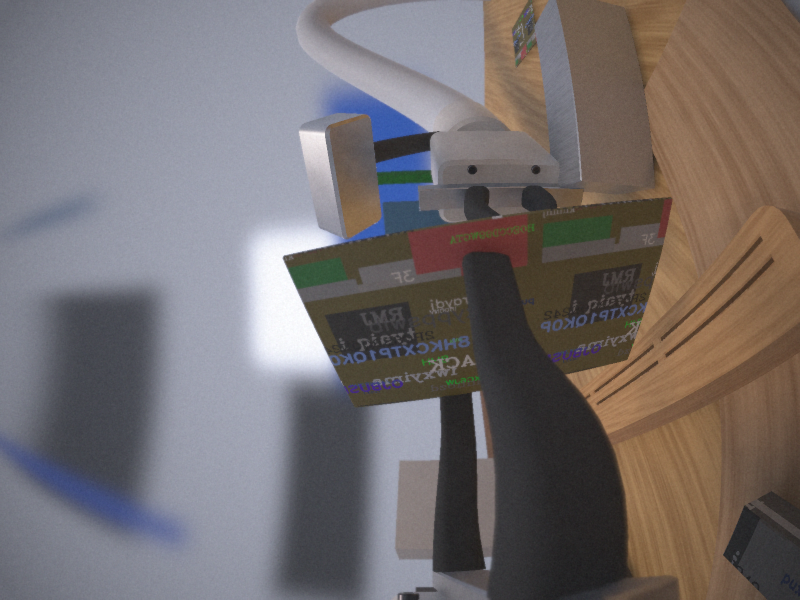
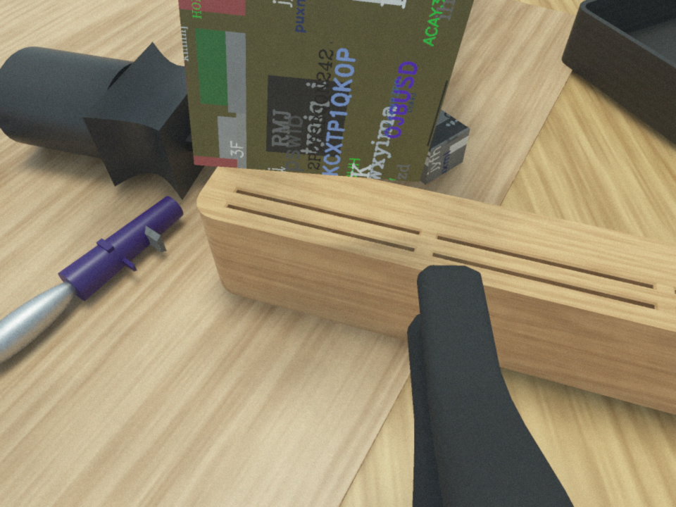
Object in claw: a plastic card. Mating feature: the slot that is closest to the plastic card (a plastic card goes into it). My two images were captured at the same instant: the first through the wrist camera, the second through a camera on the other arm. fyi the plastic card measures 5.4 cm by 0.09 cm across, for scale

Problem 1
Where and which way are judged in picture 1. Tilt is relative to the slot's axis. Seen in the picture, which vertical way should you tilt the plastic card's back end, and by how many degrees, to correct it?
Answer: Up, 8°
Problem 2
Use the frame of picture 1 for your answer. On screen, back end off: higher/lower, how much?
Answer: Lower, 8°
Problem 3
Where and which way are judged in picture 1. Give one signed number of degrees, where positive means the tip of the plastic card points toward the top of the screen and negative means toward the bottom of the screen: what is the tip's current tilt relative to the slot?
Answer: 8
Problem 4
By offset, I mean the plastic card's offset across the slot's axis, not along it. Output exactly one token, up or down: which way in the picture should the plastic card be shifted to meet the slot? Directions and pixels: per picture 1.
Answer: down
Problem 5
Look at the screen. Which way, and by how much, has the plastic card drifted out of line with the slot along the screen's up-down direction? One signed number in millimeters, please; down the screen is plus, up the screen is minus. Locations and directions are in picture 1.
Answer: -2.0 mm
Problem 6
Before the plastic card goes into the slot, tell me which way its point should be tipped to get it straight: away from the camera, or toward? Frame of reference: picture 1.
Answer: Away
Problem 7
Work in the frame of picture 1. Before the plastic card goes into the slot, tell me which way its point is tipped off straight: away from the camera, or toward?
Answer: Toward
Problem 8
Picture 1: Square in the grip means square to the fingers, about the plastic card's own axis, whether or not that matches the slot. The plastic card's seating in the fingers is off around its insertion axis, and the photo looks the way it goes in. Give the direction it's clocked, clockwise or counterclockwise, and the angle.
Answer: counterclockwise, 10°
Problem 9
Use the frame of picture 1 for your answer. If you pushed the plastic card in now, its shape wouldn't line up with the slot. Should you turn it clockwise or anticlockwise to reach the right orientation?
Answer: Turn it clockwise.
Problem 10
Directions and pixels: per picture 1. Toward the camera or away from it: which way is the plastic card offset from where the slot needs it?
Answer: Away
